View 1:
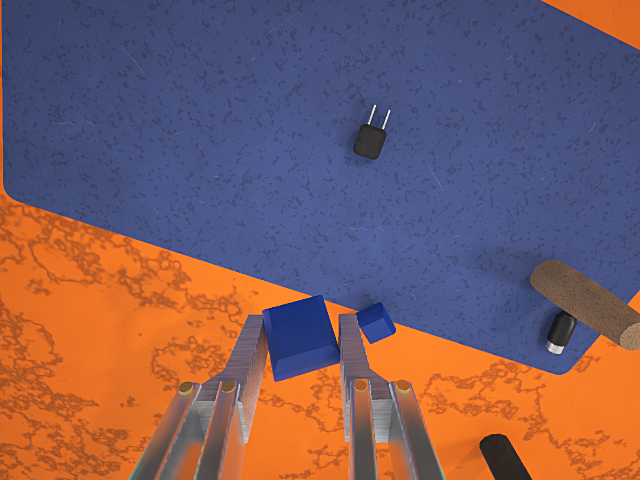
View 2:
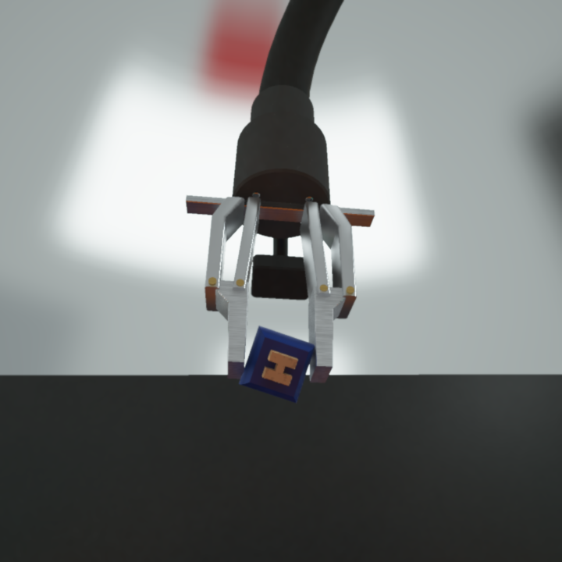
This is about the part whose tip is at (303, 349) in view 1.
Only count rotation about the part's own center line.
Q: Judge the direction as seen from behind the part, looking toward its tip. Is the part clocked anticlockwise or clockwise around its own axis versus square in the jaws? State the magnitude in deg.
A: Anticlockwise, 16 degrees
